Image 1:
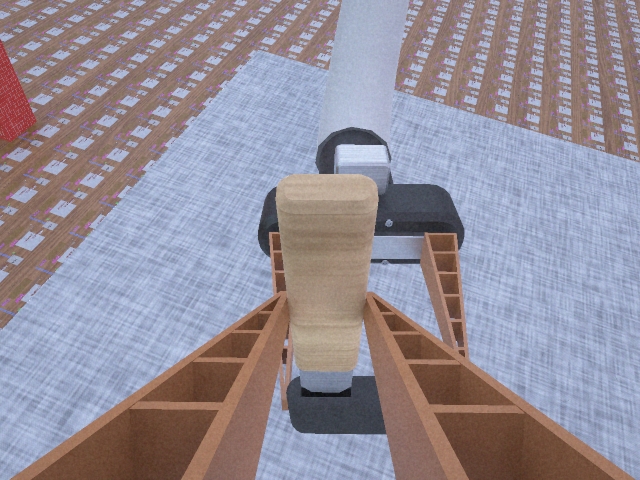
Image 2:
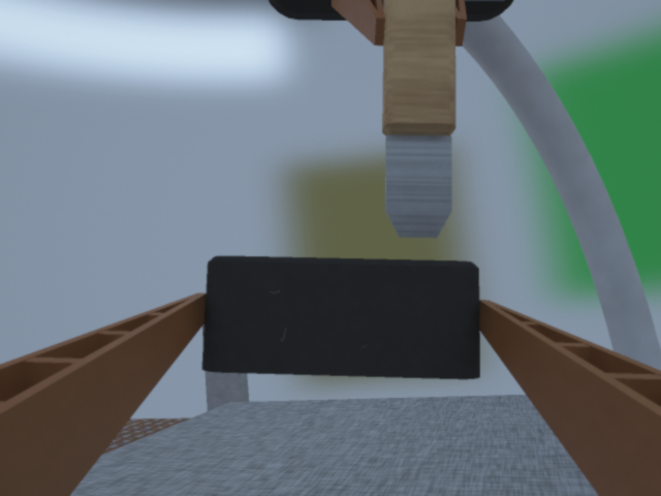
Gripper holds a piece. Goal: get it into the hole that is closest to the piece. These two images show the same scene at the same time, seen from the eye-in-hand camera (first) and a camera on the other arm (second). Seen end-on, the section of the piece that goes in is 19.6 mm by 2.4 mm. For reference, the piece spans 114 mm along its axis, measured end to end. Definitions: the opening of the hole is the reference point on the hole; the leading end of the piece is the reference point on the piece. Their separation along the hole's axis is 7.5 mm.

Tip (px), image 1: (326, 390)
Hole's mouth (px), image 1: (326, 392)
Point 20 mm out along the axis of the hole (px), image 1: (326, 372)
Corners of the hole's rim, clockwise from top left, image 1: (301, 387), (351, 388), (351, 396), (300, 396)
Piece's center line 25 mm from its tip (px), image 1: (326, 364)
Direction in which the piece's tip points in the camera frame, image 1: [0.01, 0.63, 0.78]
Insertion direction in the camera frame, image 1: [0.01, 0.63, 0.77]
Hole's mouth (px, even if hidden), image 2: (419, 261)
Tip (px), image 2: (418, 237)
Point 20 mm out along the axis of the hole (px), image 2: (419, 194)
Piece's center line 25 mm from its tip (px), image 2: (418, 155)
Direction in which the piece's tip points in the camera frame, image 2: [-0.02, 0.99, -0.12]
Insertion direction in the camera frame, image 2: [-0.02, 0.99, -0.11]
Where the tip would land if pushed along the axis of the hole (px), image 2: (418, 262)
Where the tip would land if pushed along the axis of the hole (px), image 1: (326, 397)
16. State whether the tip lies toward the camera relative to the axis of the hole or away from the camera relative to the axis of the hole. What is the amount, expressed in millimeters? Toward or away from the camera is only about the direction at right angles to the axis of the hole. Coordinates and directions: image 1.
2.3 mm toward
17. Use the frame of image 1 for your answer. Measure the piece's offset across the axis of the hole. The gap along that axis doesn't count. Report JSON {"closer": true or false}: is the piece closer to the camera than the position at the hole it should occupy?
{"closer": true}
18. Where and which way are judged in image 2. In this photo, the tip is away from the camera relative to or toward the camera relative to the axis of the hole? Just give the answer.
Away
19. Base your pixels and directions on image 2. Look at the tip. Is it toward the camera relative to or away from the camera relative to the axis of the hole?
Away
